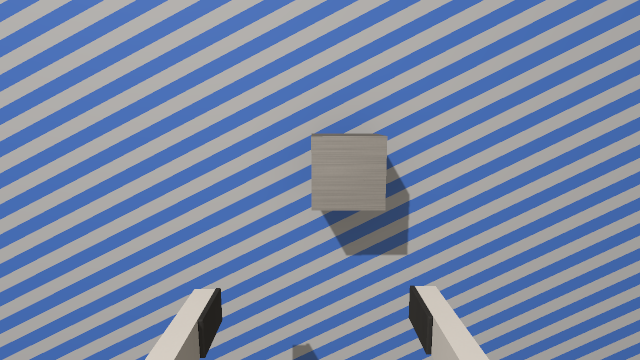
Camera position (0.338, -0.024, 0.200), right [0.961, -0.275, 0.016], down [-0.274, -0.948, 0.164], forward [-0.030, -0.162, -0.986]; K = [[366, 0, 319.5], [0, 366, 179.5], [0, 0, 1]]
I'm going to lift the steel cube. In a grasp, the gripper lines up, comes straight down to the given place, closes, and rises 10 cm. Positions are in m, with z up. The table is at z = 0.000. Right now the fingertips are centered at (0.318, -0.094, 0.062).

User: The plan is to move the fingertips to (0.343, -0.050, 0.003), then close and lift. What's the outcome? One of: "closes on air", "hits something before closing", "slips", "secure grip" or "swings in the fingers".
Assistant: secure grip
